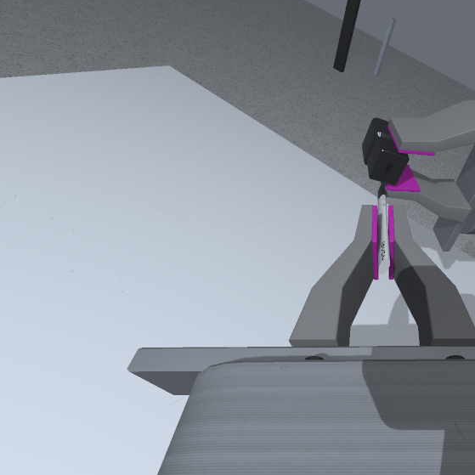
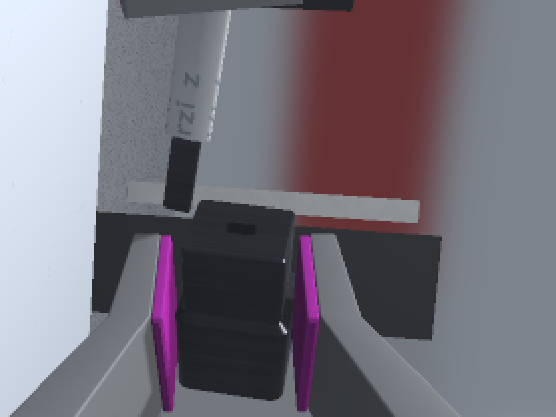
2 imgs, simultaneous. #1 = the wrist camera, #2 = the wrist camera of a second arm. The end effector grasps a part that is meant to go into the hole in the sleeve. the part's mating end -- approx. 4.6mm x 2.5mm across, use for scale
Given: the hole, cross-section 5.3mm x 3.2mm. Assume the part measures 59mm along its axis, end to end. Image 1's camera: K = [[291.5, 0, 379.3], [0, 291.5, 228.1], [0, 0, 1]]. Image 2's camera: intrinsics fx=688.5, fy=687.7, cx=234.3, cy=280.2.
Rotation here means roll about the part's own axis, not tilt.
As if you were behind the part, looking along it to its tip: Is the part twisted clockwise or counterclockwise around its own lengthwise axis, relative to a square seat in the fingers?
Clockwise
